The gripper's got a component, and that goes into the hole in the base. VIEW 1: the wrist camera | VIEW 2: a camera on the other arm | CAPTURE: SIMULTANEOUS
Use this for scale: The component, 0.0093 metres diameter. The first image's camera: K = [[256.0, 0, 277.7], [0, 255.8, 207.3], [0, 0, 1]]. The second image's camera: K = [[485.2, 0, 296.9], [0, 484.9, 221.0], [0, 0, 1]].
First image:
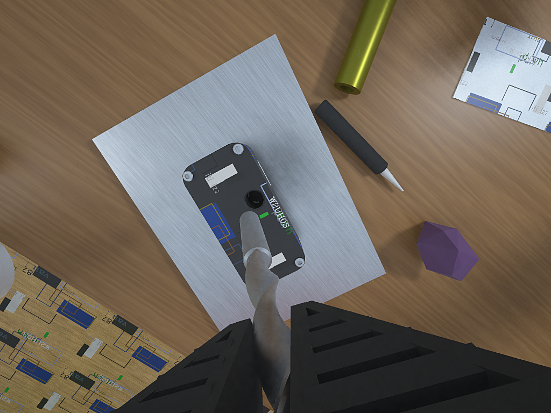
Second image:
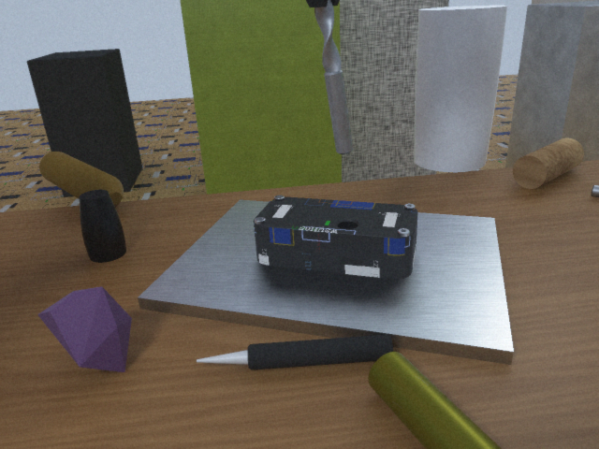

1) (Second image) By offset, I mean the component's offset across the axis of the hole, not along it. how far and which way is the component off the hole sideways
1 mm left
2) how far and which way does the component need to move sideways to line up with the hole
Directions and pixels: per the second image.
1 mm right
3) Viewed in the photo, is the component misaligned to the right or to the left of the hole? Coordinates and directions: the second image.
Left
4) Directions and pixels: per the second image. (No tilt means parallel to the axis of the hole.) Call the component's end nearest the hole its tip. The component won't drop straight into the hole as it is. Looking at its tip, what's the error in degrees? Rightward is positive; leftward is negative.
+7°
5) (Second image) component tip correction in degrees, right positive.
-7
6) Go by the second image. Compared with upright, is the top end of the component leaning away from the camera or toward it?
toward
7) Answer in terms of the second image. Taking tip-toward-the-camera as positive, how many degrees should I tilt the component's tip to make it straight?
5 degrees
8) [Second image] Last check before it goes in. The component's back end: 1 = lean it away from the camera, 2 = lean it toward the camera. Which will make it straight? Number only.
1
